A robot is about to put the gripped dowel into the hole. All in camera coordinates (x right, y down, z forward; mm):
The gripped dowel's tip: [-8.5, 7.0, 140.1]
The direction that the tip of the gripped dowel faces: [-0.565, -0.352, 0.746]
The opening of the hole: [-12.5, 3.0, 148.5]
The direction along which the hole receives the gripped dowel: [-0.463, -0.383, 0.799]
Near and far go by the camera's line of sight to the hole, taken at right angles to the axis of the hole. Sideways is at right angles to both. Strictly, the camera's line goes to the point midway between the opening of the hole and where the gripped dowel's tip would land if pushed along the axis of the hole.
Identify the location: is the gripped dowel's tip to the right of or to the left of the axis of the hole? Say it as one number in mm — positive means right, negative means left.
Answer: -0.6
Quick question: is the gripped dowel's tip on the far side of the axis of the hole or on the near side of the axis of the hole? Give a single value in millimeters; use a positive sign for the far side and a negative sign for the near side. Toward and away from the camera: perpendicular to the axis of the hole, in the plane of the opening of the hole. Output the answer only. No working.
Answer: -0.5
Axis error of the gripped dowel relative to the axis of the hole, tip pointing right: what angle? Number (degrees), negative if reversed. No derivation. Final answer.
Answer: -5.7
